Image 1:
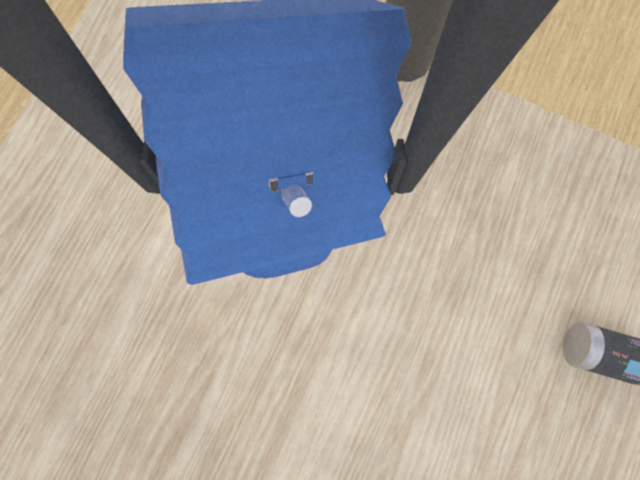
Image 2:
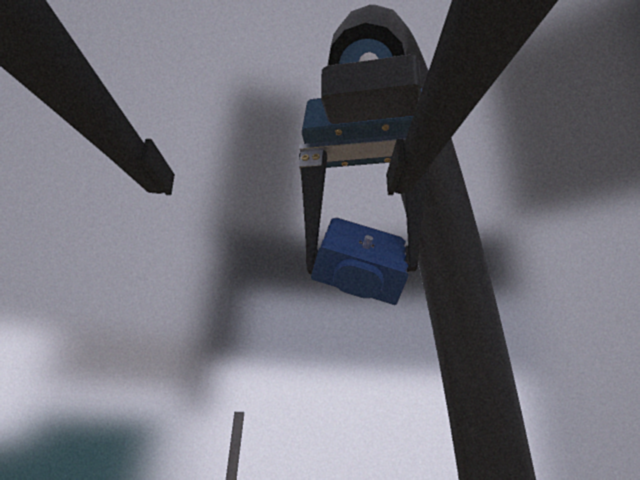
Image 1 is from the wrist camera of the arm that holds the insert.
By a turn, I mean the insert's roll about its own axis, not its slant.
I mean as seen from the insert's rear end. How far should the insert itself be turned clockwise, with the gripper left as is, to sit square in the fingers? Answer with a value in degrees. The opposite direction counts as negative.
21
